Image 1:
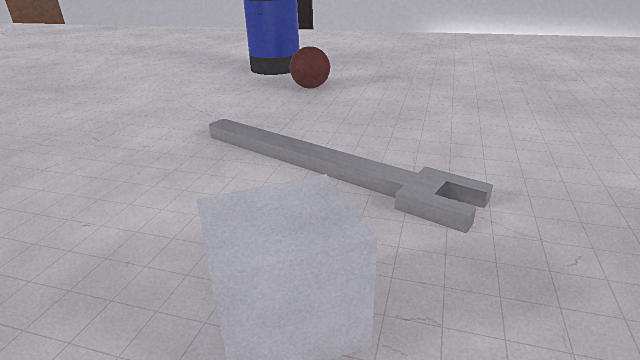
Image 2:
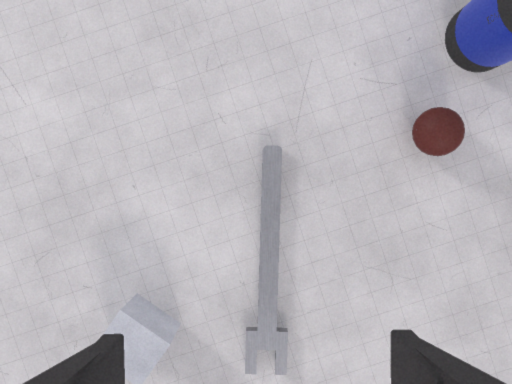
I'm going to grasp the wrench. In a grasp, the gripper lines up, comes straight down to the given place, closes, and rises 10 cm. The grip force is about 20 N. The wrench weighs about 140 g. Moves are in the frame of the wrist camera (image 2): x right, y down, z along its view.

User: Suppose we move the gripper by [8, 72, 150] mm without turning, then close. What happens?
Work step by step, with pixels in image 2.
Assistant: Open fingertips: [204, 376] and [330, 374]
Their height above the table: 4 mm
Way in: clear.
The fingers overlap it by 4 mm from their tips.
Width at the pads: 28 mm
Once gripped, the pads press on it head-on.
Weight: about 140 g
Center of mass: [268, 270], 69 mm horizontally from the middle of where it's gripped
The pads can hold that.
Answer: It's held firmly, and lifts cleanly.
